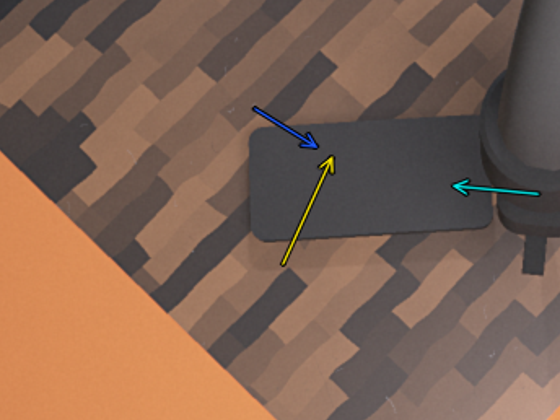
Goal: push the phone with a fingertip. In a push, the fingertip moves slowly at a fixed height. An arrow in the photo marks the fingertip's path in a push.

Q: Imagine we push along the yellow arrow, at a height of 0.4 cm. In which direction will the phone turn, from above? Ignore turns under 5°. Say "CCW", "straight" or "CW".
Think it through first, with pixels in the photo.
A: The push goes from (282, 264) to (331, 158).
In the photo, it goes mostly up.
The center of mass is at (370, 178).
The push's line passes left of the center of mass.
Pushing up, left of the center of mass, turns it clockwise.
Answer: CW
